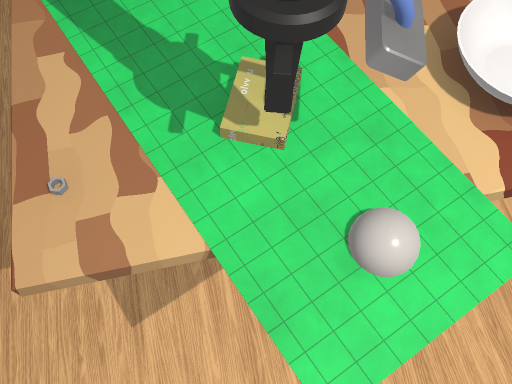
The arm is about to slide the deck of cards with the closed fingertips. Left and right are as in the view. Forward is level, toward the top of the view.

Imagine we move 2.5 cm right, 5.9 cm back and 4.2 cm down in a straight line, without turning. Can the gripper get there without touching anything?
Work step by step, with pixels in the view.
Path of the gripper's tip: (278, 103) to (303, 181)
Height above the table: 7.7 cm to 3.4 cm
Nothing is in the way.
Answer: Yes
